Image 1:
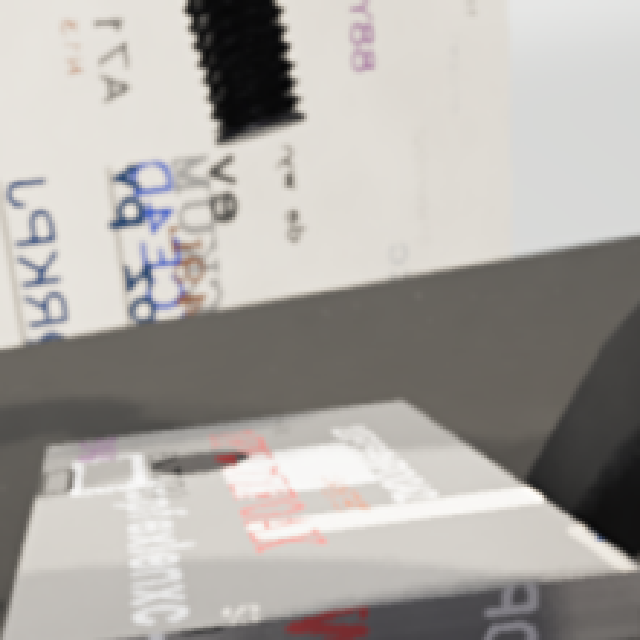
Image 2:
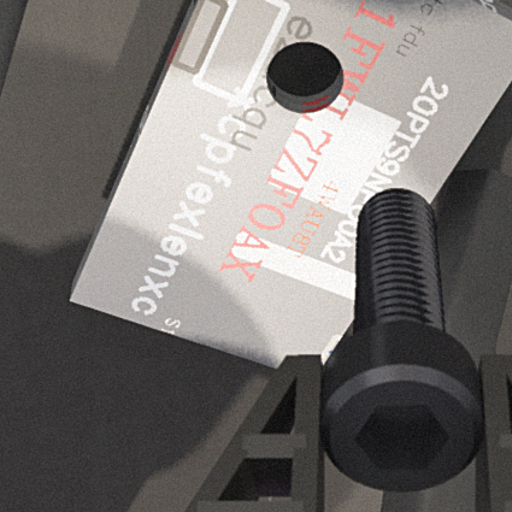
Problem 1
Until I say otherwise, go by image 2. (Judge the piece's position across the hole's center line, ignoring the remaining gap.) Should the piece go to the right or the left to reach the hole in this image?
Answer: The left
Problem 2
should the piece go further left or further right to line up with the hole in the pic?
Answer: further left
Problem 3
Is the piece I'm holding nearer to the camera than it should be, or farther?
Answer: It's farther than it should be.
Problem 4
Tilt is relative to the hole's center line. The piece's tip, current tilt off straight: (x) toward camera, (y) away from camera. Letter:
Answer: y
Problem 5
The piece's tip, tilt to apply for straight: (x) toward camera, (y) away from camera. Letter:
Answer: x
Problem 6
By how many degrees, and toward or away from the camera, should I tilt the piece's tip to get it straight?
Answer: 8 degrees, toward the camera.
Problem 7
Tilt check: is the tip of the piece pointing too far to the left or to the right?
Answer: right
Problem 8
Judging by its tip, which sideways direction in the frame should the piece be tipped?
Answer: Left
